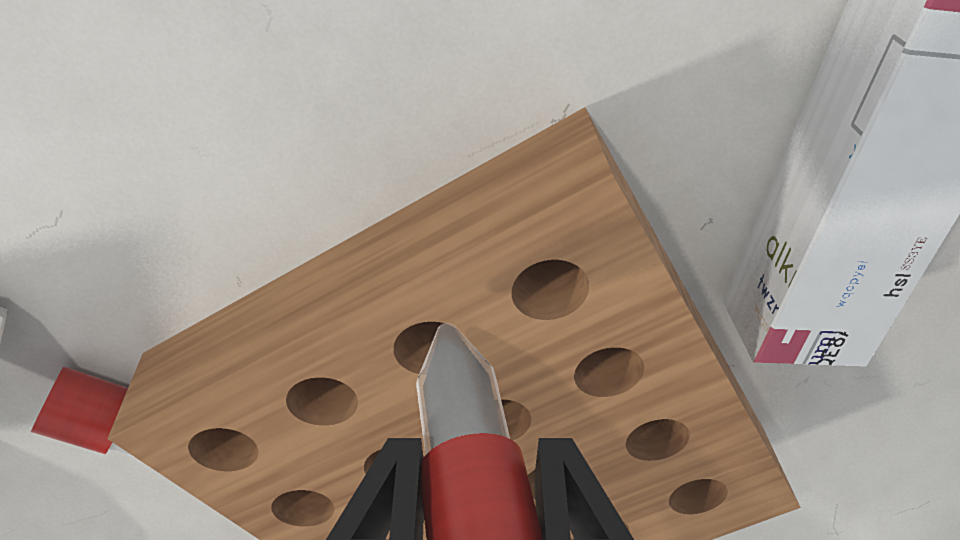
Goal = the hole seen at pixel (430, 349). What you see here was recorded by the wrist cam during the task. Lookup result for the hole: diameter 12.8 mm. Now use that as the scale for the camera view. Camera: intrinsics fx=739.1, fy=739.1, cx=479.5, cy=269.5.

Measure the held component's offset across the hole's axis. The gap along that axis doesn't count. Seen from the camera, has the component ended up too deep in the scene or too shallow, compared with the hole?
Too shallow
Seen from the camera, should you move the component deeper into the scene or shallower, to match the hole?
Deeper
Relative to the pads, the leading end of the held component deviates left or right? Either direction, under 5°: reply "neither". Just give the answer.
left
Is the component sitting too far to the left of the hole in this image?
No
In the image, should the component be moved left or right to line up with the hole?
Left
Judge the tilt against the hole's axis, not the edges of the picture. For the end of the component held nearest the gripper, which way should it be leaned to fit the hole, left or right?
left
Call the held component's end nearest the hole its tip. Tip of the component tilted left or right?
Left
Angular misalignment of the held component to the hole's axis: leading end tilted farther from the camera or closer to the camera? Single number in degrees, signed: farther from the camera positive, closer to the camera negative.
-4
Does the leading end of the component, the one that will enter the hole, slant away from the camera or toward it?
toward
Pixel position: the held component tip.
(446, 329)
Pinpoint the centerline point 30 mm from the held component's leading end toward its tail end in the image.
(477, 499)
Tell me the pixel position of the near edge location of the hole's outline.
(429, 321)
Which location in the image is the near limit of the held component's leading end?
(446, 322)
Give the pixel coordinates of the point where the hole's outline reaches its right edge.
(467, 347)
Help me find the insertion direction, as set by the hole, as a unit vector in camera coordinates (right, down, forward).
[-0.07, -0.62, 0.78]
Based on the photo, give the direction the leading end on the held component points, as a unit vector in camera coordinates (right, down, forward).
[-0.16, -0.67, 0.73]
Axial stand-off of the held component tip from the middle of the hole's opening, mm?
6.4 mm
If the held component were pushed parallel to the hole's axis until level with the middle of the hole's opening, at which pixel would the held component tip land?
(445, 302)
